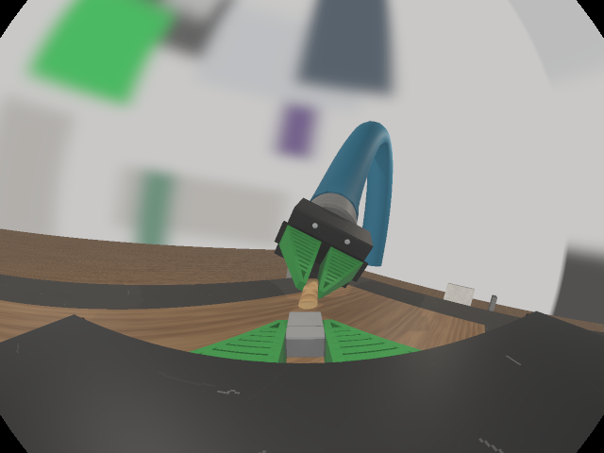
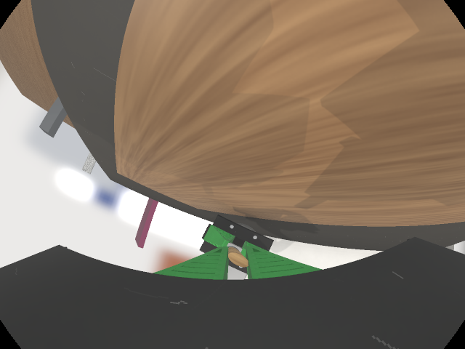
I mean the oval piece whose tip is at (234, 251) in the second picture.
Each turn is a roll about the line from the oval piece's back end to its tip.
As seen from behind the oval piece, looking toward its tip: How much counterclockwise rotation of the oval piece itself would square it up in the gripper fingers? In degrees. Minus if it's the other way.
32
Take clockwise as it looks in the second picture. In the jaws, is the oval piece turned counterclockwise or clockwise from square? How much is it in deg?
Clockwise, 32°
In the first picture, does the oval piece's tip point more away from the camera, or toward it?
Toward
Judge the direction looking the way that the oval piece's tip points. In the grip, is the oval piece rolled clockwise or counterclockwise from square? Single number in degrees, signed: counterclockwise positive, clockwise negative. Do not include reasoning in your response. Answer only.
-32
